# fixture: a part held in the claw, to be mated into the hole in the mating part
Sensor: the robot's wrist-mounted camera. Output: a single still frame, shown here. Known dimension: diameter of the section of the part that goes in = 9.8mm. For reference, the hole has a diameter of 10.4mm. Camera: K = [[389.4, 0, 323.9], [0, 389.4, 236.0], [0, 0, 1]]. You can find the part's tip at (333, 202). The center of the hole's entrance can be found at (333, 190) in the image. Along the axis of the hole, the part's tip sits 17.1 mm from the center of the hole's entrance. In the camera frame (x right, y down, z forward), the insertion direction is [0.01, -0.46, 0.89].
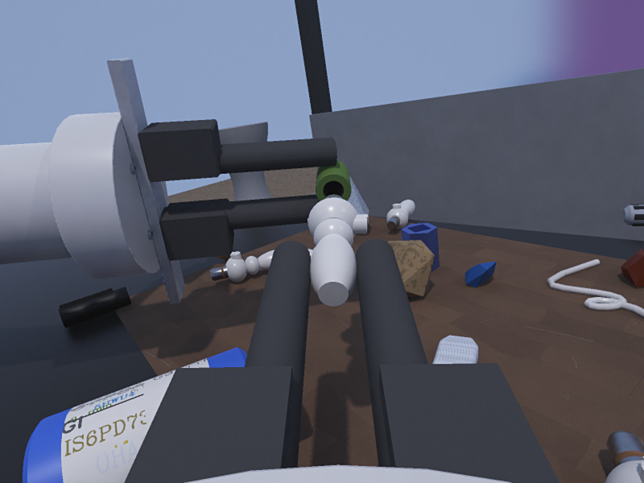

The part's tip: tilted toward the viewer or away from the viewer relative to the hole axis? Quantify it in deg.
Toward, 1°
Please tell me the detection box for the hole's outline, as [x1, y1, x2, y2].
[323, 180, 343, 200]
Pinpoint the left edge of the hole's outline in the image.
(322, 191)
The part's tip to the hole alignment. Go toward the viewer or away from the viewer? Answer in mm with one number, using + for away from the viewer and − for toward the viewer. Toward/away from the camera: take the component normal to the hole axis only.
0.5
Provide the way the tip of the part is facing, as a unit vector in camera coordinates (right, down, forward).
[0.02, -0.48, 0.88]
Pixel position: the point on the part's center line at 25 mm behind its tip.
(333, 228)
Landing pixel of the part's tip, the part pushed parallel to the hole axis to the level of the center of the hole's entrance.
(333, 189)
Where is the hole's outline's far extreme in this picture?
(333, 200)
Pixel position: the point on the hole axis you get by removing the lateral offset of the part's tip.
(333, 203)
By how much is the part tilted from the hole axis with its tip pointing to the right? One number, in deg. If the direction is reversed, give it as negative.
1
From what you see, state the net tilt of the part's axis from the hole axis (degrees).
2°
